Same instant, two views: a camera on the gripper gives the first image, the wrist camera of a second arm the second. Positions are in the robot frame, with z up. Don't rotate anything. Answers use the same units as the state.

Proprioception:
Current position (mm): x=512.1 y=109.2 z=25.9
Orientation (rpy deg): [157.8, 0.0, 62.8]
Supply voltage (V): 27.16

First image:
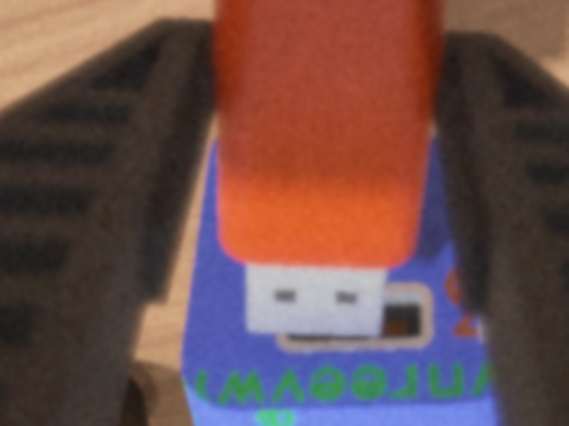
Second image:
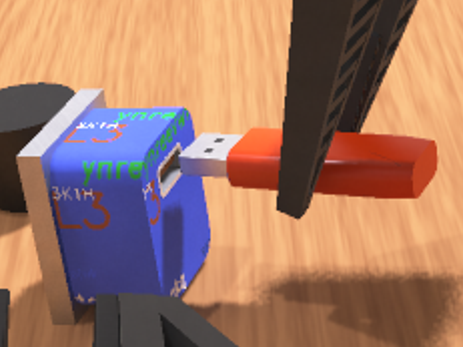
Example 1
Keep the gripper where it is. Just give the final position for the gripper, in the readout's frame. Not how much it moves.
x=512.1 y=109.2 z=25.9
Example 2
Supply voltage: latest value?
27.16 V
